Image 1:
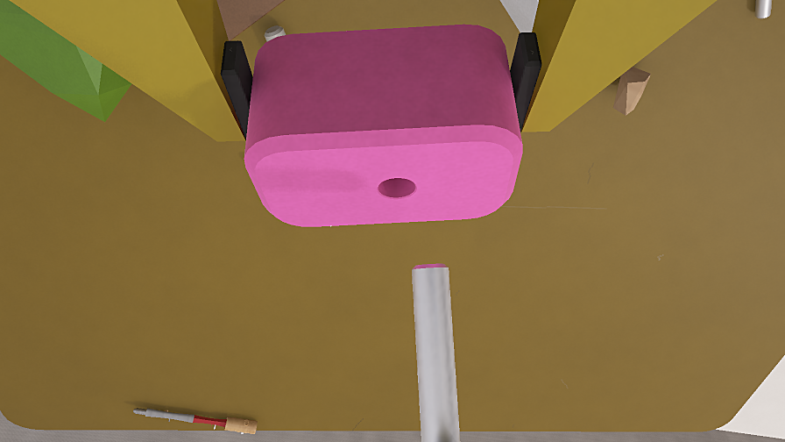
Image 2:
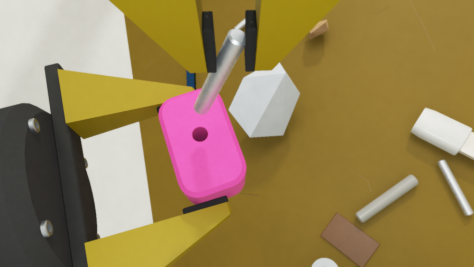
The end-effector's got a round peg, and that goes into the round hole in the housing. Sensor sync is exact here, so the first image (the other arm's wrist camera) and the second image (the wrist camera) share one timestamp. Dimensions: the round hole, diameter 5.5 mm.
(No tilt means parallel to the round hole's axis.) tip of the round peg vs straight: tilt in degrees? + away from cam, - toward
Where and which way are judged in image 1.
-21°

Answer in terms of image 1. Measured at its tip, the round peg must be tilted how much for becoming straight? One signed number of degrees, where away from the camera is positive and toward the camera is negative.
+21°

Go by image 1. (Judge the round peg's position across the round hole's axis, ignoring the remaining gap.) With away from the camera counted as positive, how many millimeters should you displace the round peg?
-2.8 mm

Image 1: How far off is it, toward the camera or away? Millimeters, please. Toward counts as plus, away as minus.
-2.8 mm

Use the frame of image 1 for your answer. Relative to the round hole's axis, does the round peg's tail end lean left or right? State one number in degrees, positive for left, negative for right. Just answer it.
0
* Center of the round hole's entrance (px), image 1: (396, 189)
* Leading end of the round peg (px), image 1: (429, 264)
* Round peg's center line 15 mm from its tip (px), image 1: (436, 373)
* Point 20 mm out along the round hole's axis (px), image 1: (402, 319)
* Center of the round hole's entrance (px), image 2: (200, 134)
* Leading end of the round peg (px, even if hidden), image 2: (201, 108)
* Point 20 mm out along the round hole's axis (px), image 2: (193, 111)
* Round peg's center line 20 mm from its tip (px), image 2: (219, 73)
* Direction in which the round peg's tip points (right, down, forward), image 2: [-0.34, 0.45, 0.83]
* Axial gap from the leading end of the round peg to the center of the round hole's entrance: 11.2 mm
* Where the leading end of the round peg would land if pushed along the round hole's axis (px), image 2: (203, 121)
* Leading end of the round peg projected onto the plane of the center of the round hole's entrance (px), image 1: (425, 197)
